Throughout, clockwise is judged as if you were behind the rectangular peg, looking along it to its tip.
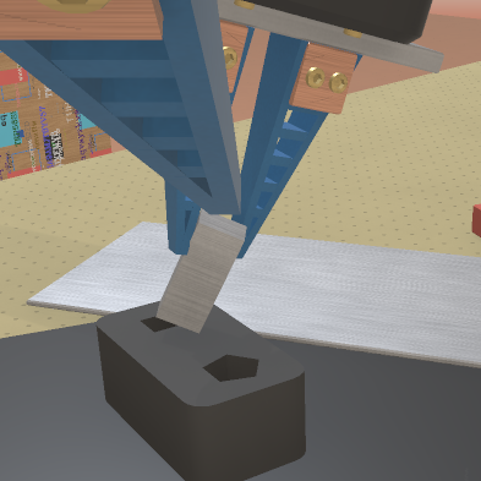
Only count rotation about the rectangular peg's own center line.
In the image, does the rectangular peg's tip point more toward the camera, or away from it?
Away

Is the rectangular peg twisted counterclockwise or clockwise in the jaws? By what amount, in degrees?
Clockwise, 31°

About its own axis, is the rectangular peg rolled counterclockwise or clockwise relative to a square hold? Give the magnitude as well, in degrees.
Clockwise, 31°
